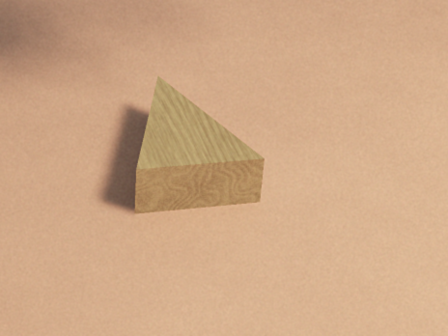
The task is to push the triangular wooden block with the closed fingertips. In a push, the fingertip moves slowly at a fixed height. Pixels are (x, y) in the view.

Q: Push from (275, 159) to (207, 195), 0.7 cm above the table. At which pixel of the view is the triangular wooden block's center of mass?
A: (183, 152)

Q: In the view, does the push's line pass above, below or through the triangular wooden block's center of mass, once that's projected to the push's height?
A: Below it

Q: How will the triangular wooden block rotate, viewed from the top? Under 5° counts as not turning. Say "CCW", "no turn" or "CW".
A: CW
